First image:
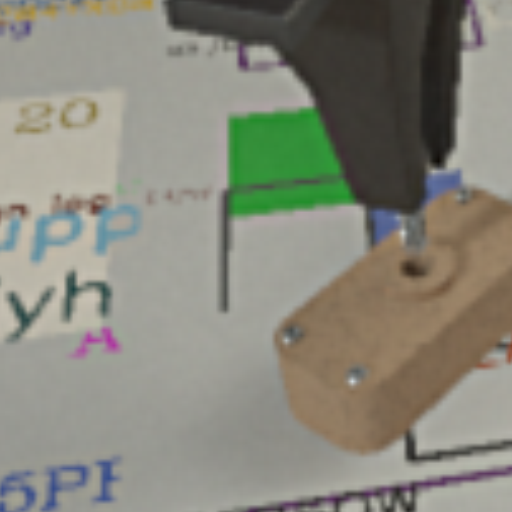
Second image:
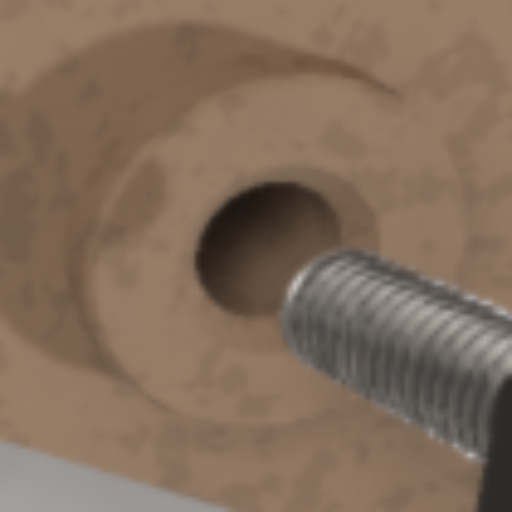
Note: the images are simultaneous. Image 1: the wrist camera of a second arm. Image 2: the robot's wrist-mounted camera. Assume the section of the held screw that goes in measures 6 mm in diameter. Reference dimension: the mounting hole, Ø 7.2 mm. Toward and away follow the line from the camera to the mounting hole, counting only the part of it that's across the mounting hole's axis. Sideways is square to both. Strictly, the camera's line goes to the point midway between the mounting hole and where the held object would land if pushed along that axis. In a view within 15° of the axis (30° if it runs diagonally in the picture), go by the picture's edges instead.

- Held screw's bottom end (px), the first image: [414, 244]
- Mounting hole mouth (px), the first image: [415, 263]
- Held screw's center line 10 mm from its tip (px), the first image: [412, 219]
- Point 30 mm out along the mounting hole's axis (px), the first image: [404, 163]
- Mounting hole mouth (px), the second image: [278, 261]
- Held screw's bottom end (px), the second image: [335, 306]
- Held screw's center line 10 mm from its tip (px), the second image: [475, 377]
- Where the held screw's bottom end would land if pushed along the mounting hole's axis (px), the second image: [285, 252]
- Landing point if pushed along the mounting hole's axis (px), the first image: [417, 264]
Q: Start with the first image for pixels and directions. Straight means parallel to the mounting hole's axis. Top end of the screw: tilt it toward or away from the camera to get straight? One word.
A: away
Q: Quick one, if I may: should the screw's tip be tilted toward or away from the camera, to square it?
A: Toward
